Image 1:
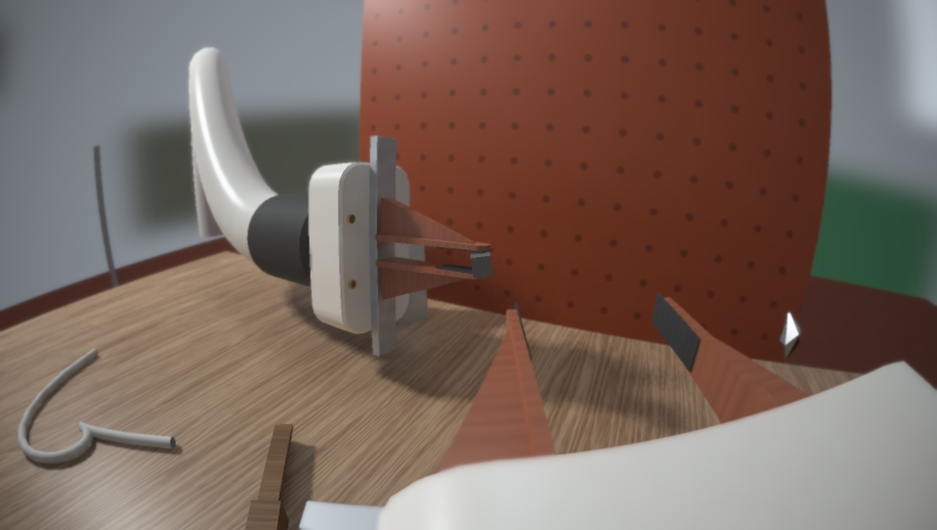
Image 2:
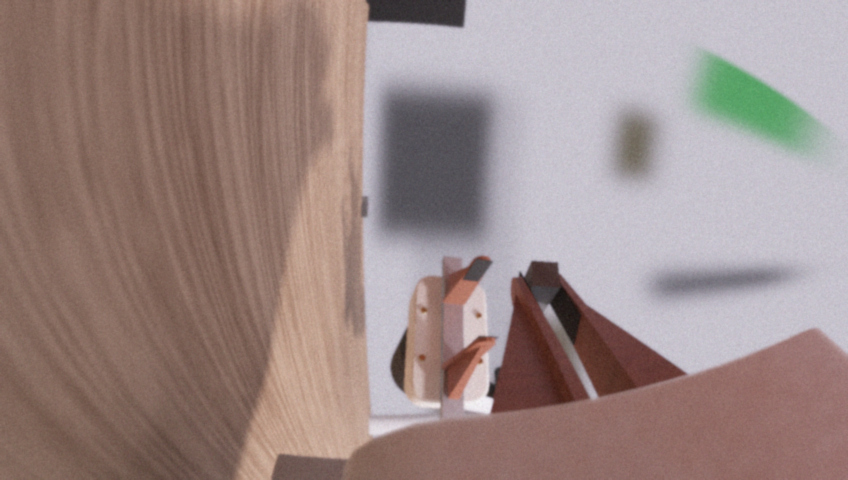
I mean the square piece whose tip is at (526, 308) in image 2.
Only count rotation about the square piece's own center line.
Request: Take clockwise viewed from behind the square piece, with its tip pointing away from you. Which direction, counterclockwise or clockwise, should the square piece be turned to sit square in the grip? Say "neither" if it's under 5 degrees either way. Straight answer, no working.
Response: Counterclockwise

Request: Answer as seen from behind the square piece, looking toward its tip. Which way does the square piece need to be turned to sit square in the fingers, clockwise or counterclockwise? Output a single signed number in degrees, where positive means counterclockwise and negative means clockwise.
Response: 8.9
